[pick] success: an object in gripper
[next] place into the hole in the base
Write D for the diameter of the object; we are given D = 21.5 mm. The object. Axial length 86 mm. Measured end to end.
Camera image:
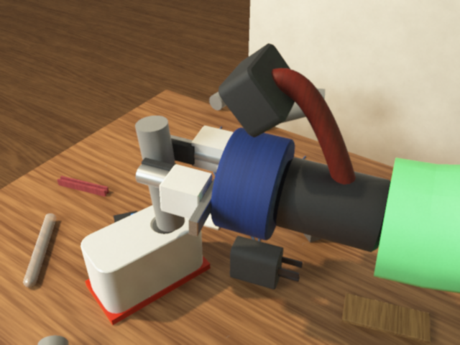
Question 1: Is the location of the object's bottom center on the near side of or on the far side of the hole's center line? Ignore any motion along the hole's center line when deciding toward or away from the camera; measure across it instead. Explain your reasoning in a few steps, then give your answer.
Bottom at [171, 222], hole at [165, 223]
Gap along the axis ≈ 18.1 mm
Pushed straight in, it lands at [172, 238]
Its miss has a component of 16.2 px to the near side
Scale that way ≈ 0.88 px/mm
Offset = 16.2 / 0.88 = 18.4 mm
Answer: Near side
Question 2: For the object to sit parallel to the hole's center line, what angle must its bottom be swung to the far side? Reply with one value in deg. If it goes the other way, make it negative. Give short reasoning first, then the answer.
Bottom at [171, 222]
50 mm back along its center line: [160, 168]
If it were straight, that would be at [165, 169]
The difference has a component of 2.2 px to the far side
At about 0.86 px/mm, that's 2.2 / 0.86 = 2.6 mm
Its back end leans asin(2.6 / 50) = 3° that way, so its bottom points to the near side
Answer: 3
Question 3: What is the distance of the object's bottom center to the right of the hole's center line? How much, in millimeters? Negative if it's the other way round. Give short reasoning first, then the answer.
Bottom at [171, 222], hole at [165, 223]
Gap along the axis ≈ 18.1 mm
Pushed straight in, it lands at [172, 238]
Its miss has a component of 5.6 px right
Scale that way ≈ 1.26 px/mm
Offset = 5.6 / 1.26 = 4.4 mm
Answer: 4.4
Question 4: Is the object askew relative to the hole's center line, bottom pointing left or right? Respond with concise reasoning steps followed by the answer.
Bottom at [171, 222]
50 mm back along its center line: [160, 168]
If it were straight, that would be at [165, 169]
The difference has a component of 5.2 px left
At about 1.44 px/mm, that's 5.2 / 1.44 = 3.6 mm
Its back end leans asin(3.6 / 50) = 4° that way, so its bottom points right
Answer: Right
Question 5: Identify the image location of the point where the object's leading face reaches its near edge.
[172, 231]
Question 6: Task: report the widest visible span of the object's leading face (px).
28 px
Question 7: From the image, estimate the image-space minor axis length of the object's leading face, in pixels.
18 px
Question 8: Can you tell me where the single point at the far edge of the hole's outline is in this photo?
[164, 214]
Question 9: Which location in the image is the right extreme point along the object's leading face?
[185, 219]
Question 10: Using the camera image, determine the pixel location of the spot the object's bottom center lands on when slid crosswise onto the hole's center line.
[163, 206]
